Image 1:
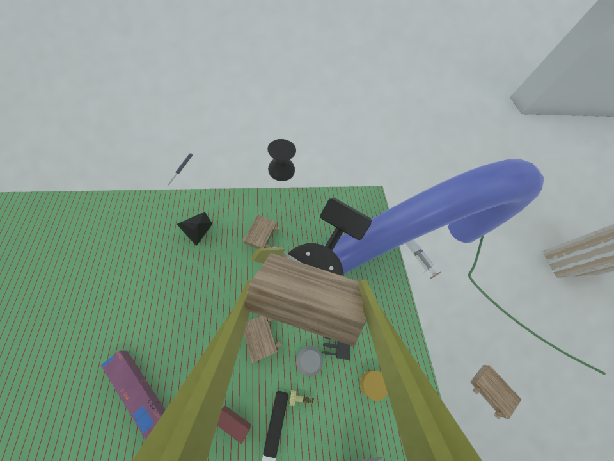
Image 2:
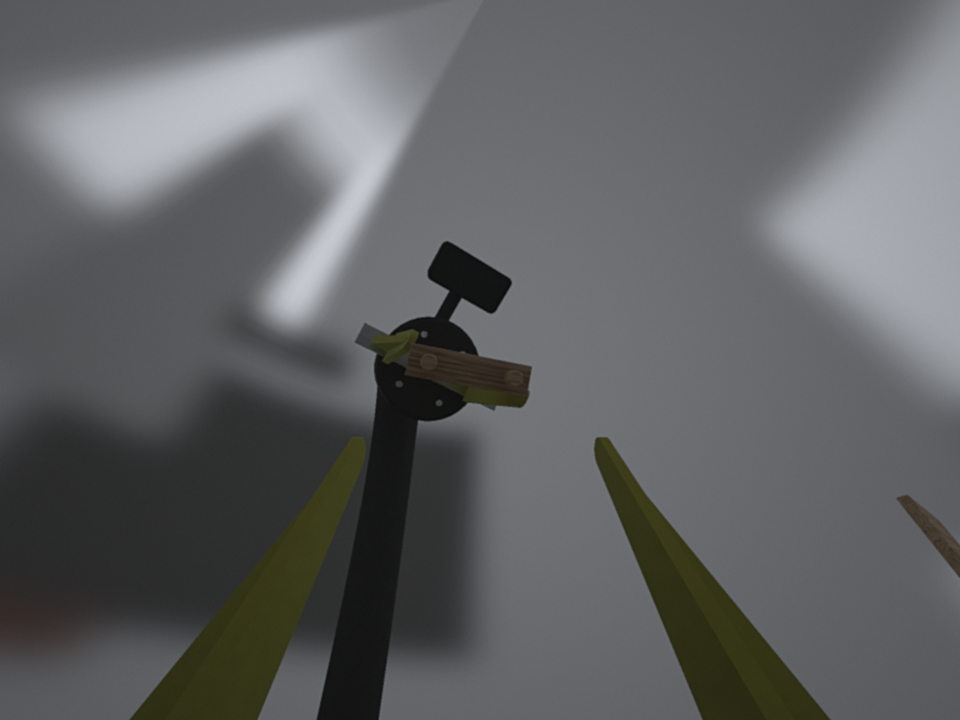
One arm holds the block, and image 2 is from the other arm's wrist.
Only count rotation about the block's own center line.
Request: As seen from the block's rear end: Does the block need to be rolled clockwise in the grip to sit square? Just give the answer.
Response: No

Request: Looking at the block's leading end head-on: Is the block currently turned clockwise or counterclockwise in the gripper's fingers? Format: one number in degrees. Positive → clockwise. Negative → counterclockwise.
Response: -16

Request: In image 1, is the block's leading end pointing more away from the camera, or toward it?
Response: Away
